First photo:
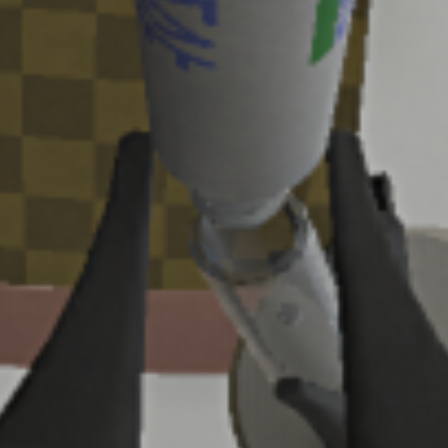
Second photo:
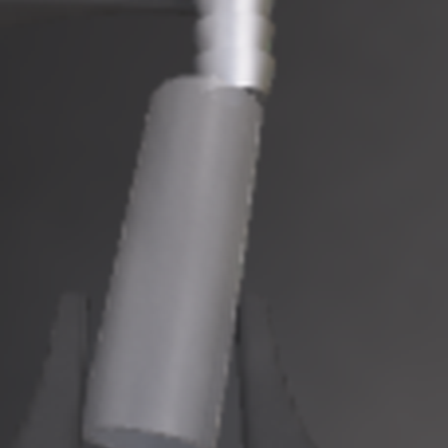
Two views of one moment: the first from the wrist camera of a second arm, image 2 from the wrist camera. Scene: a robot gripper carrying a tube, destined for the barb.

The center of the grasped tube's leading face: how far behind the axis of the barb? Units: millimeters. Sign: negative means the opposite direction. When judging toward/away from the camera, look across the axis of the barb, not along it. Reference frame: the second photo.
-1.5
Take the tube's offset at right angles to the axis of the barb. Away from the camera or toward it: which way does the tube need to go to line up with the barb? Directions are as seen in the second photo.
away
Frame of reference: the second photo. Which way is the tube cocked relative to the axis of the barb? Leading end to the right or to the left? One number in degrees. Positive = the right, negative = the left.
7
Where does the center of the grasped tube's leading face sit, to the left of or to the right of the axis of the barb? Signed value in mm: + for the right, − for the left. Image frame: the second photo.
-3.6
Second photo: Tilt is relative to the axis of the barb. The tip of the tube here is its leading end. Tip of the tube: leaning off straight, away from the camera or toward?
Away
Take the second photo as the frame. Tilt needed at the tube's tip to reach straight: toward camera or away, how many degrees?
Toward, 13°
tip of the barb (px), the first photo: (237, 198)
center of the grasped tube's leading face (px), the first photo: (248, 231)
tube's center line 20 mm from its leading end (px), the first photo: (278, 293)
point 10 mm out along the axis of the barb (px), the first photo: (236, 226)
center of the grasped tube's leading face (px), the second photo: (206, 106)
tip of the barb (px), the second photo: (234, 97)
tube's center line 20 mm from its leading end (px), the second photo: (183, 239)
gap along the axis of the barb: 1.9 mm
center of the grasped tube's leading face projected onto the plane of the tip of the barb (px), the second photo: (206, 93)
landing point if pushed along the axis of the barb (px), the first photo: (248, 225)
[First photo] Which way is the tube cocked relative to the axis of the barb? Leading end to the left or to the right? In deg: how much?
left, 13°
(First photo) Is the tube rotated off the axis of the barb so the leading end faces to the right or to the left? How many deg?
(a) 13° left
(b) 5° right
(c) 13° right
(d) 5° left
a
